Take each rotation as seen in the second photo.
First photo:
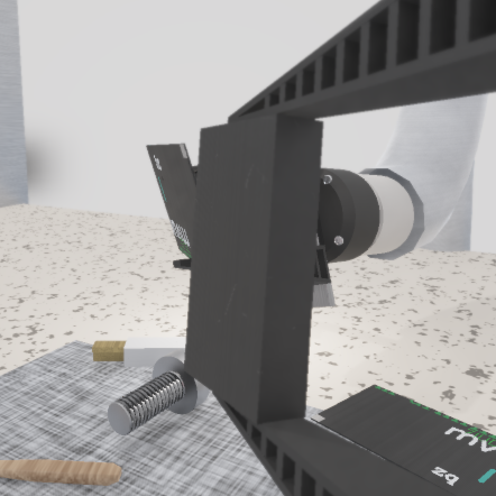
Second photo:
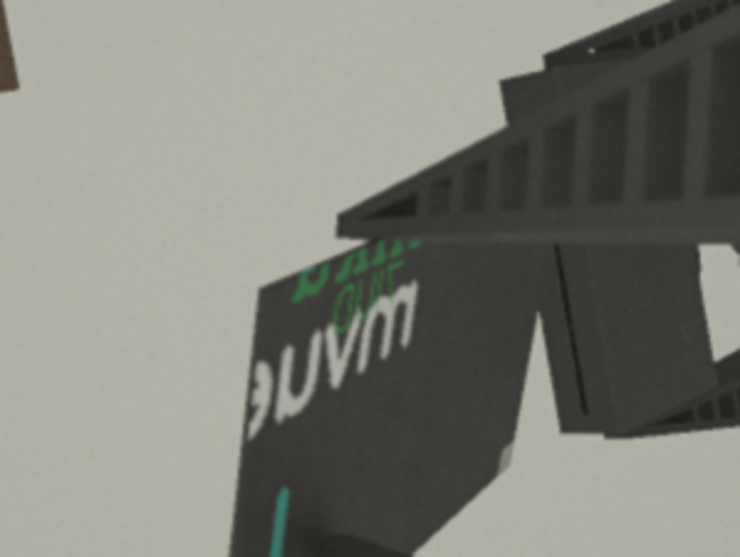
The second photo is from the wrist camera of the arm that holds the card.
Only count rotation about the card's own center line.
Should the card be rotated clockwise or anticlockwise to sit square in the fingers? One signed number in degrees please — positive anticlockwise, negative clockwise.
+13

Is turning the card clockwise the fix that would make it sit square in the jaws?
no

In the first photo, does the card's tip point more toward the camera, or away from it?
toward

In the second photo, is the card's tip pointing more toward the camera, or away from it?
away
